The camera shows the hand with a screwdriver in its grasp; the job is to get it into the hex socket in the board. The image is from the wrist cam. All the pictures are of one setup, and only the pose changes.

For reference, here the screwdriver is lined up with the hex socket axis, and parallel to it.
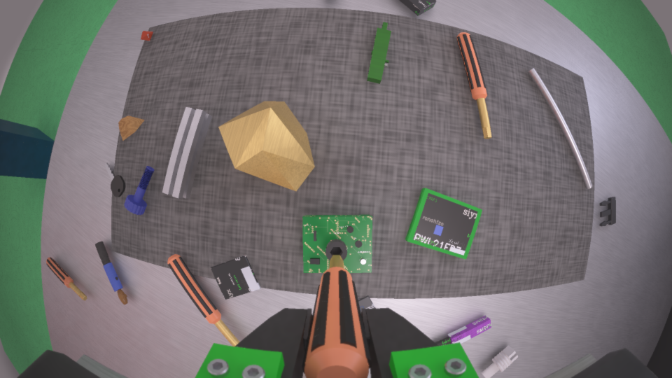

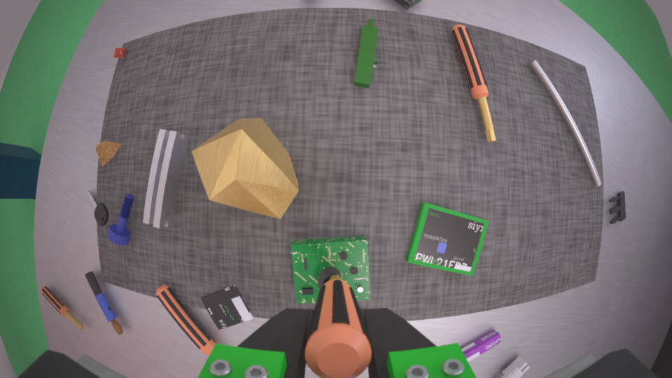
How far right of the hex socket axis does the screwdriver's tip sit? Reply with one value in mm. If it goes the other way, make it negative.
3.9
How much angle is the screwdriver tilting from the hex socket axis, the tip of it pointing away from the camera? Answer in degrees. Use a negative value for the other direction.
10
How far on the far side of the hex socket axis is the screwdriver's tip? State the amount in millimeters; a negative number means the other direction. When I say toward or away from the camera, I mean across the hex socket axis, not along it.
-3.3
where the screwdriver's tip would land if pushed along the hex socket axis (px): (335, 278)
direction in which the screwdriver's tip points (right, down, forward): [0.00, 0.20, 0.98]

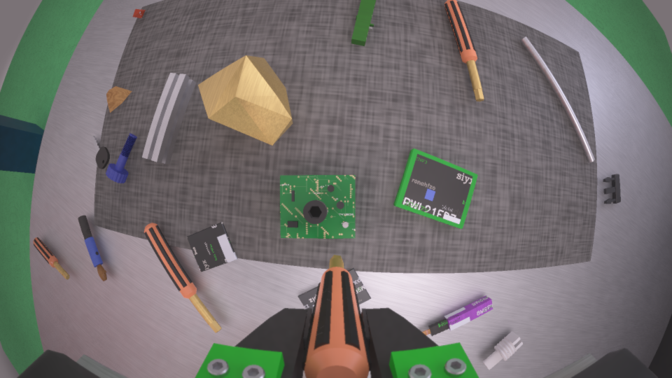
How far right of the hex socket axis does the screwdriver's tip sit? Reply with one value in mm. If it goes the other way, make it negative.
14.5
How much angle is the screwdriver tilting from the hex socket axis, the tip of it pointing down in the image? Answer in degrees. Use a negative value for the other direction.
0
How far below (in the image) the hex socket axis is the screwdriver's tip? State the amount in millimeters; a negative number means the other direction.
31.0
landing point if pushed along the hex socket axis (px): (336, 257)
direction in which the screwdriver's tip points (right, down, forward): [0.00, 0.03, 1.00]

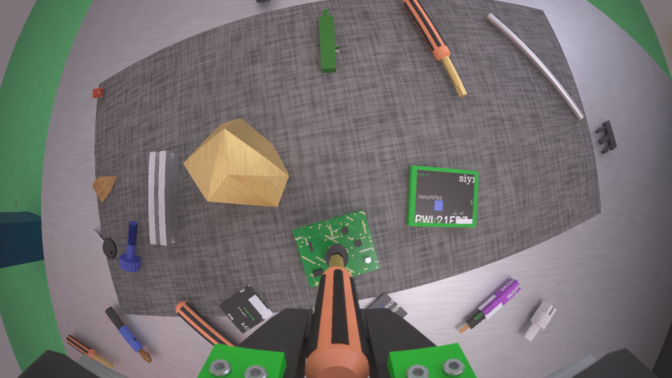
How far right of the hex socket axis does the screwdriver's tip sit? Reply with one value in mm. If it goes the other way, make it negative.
-0.3
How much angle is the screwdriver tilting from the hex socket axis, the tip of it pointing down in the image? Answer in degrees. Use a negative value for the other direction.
0
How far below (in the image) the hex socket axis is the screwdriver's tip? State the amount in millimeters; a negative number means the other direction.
-1.6
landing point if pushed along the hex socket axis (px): (336, 256)
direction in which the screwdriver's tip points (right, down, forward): [0.00, 0.03, 1.00]

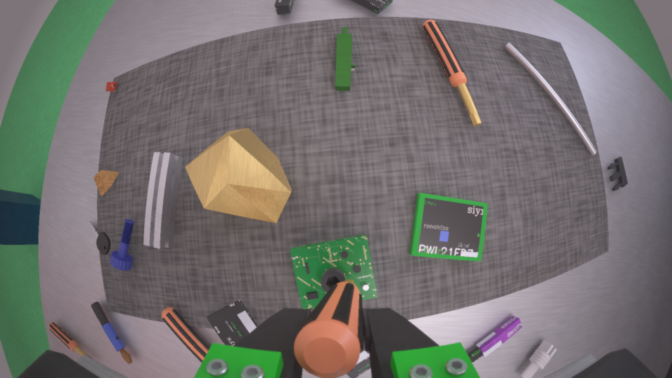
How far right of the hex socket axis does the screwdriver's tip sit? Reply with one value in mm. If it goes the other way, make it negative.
10.3
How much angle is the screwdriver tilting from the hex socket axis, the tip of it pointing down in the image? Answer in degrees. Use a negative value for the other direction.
6
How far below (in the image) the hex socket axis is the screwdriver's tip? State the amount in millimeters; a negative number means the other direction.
1.2
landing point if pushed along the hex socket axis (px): (348, 284)
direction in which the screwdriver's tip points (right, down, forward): [0.09, 0.23, 0.97]

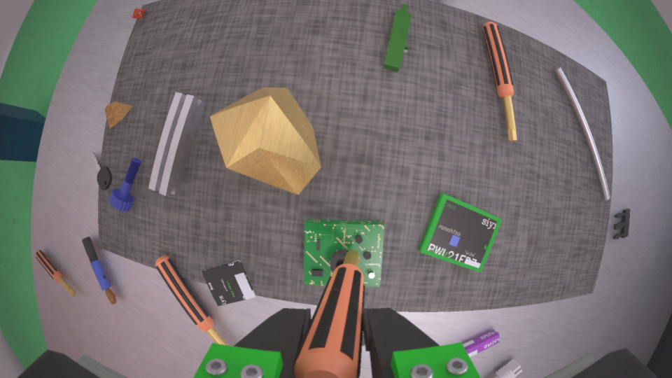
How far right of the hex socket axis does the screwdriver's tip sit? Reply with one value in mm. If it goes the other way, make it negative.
7.6
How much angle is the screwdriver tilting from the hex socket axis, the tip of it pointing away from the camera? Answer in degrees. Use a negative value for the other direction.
1
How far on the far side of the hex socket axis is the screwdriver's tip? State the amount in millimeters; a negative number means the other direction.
-6.2
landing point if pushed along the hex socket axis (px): (352, 254)
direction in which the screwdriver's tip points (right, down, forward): [0.12, -0.01, 0.99]

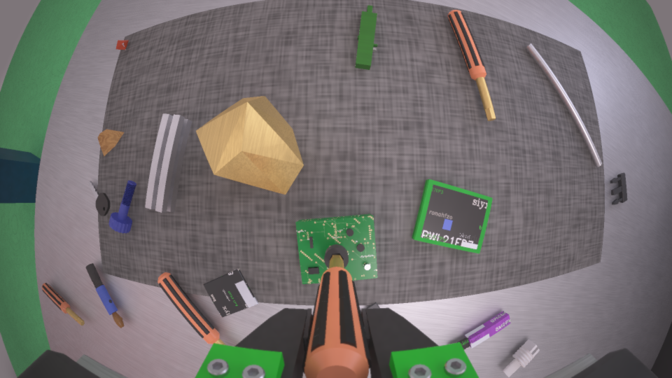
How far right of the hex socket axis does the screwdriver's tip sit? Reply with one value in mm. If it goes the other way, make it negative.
0.0
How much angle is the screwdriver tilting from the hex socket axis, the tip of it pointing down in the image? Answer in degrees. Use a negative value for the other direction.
0
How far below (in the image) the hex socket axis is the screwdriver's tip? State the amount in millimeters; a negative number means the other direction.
0.0
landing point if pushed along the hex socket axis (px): (336, 259)
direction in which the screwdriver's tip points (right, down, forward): [0.00, 0.03, 1.00]

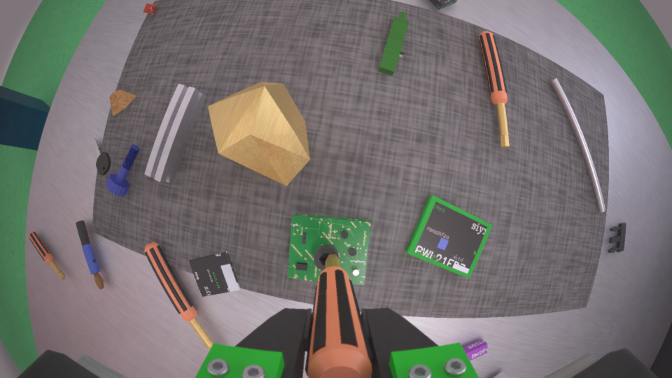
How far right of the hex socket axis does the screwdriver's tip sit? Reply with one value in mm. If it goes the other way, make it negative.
4.0
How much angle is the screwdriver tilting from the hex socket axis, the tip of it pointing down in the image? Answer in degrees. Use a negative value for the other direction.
0
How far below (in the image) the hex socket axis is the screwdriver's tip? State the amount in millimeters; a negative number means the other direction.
0.1
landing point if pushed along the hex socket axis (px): (332, 259)
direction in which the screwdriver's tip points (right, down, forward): [-0.03, 0.03, 1.00]
